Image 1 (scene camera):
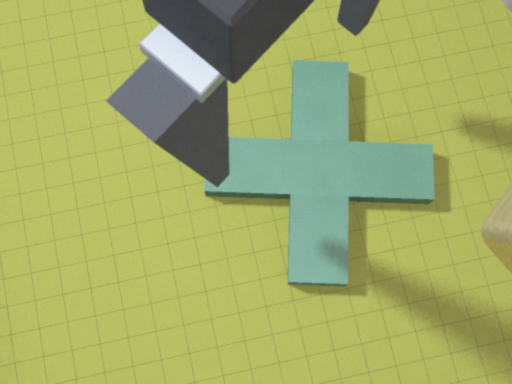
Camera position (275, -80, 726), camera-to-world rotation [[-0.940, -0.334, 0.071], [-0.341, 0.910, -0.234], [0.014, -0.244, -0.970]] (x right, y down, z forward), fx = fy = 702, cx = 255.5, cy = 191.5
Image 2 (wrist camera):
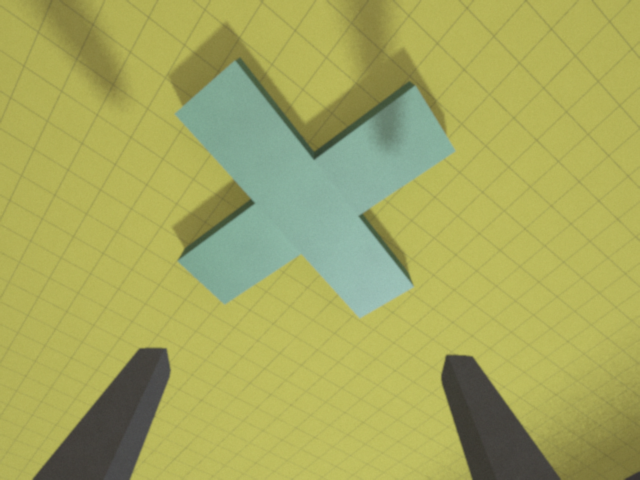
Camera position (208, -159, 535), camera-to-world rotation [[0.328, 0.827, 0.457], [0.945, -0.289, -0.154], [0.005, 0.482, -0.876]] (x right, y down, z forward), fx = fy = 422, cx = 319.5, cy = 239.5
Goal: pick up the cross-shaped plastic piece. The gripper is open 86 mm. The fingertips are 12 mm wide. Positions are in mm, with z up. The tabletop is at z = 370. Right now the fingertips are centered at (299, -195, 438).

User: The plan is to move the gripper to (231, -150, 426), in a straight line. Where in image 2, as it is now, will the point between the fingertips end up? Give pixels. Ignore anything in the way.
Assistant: (383, 90)

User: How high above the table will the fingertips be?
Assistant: 56 mm

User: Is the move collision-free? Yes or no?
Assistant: Yes
